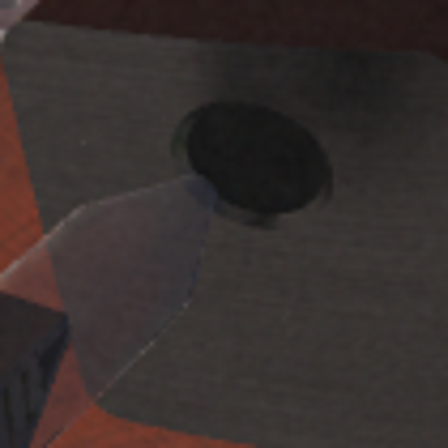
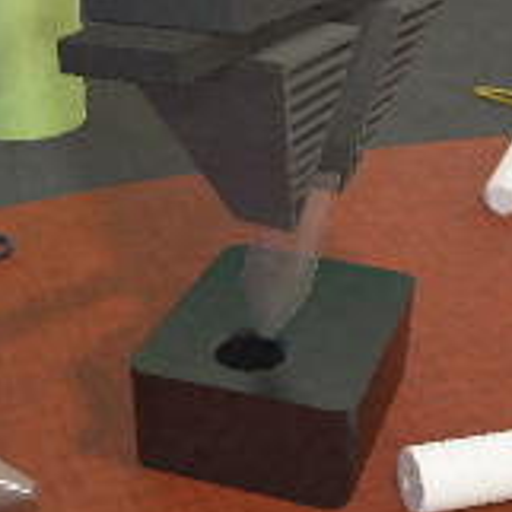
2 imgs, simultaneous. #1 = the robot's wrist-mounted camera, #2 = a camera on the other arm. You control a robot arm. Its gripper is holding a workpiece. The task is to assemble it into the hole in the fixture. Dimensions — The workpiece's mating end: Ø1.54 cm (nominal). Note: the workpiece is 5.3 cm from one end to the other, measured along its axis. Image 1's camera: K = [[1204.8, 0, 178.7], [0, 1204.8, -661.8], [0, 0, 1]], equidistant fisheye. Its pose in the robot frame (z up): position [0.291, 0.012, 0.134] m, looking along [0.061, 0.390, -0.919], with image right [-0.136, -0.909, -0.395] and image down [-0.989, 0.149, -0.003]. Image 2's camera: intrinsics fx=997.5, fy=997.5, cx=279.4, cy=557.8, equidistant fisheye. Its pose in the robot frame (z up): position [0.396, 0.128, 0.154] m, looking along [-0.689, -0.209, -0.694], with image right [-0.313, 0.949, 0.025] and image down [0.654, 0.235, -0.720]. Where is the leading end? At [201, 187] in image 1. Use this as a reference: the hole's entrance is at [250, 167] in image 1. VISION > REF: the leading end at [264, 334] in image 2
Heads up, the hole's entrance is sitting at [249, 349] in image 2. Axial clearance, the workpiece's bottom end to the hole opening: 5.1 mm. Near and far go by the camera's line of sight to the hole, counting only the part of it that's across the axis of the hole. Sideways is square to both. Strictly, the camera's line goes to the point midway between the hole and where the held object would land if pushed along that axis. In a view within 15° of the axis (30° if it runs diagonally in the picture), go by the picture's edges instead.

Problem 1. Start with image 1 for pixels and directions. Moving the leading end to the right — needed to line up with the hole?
Yes
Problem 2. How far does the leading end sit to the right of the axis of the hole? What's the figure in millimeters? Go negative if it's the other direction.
-3.3
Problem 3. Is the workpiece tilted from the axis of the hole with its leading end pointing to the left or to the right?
Right
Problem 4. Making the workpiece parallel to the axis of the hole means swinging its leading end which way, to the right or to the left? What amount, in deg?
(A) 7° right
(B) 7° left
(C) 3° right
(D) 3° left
B
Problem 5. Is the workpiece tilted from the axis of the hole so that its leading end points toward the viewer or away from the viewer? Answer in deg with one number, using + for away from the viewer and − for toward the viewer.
-7
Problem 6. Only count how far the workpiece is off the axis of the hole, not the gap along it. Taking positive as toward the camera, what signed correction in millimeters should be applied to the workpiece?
+1.7 mm
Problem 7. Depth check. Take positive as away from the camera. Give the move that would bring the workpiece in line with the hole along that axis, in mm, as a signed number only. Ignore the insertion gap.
-1.7
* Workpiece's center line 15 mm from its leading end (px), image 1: [122, 266]
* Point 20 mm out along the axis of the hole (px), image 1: [178, 276]
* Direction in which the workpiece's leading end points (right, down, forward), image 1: [0.54, -0.06, 0.84]
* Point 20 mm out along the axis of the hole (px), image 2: [250, 274]
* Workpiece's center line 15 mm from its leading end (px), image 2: [277, 279]
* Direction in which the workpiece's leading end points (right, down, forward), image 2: [-0.20, 0.69, 0.69]
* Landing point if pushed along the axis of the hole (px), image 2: [264, 352]
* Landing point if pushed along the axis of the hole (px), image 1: [219, 161]
